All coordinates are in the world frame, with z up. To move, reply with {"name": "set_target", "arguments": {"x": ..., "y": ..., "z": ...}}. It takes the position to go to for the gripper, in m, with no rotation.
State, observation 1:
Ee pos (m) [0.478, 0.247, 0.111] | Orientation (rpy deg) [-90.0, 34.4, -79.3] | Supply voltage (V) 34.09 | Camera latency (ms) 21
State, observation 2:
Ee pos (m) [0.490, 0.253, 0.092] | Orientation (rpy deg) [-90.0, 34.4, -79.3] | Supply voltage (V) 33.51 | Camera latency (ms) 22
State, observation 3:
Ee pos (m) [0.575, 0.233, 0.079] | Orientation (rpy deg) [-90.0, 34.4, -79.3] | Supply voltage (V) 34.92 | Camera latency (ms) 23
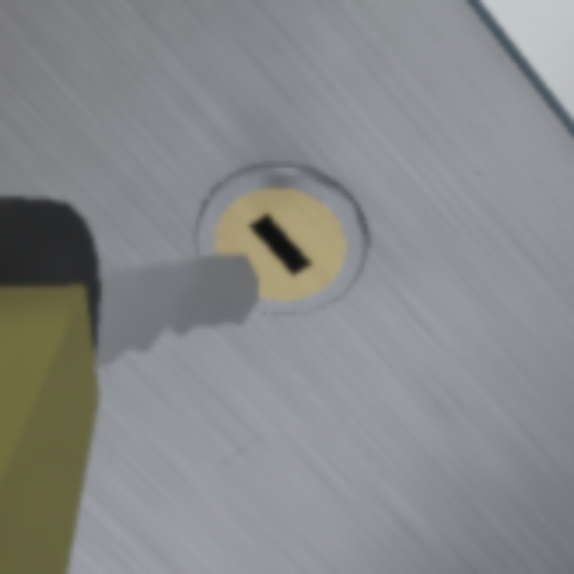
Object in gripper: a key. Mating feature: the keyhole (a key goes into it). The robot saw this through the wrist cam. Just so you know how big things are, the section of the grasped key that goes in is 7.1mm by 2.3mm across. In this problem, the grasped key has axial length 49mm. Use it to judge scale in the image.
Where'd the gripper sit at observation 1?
[0.478, 0.247, 0.111]
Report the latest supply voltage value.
34.92 V
